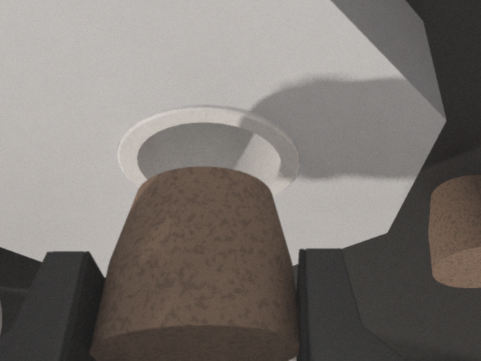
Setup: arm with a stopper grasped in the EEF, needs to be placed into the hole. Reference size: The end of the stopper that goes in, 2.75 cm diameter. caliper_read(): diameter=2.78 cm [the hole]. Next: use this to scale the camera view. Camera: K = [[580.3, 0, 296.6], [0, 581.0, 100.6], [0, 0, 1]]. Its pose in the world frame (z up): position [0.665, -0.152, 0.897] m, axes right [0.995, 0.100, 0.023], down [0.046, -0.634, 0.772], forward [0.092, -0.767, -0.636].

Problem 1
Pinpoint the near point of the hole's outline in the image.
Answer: [213, 122]
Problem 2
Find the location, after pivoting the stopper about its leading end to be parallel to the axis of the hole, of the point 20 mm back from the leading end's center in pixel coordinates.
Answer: [194, 323]
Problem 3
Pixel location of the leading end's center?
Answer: [205, 199]
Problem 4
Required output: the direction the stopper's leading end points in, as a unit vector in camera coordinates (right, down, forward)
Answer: [-0.05, -0.81, 0.58]
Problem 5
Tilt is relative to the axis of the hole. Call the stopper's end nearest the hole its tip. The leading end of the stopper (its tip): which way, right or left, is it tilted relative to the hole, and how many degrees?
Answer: Left, 2°
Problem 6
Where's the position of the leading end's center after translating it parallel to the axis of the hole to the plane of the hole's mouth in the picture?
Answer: [211, 129]
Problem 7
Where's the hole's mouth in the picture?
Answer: [210, 165]
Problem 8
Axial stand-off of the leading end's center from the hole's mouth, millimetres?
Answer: 14.3 mm
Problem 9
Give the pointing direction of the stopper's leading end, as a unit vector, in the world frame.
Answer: [-0.03, 0.06, -1.00]
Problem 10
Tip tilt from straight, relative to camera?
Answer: 3° toward the camera.
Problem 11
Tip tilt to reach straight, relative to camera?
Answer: 3° away from the camera.
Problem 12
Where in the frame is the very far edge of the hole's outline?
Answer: [206, 201]
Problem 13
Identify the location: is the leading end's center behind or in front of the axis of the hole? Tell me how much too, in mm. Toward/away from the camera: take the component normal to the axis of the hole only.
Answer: In front, 11.9 mm
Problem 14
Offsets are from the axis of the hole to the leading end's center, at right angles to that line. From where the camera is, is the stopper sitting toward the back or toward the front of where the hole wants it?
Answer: front
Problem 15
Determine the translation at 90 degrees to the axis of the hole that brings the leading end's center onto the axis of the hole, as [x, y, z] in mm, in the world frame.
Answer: [-0.5, -11.9, 0.0]
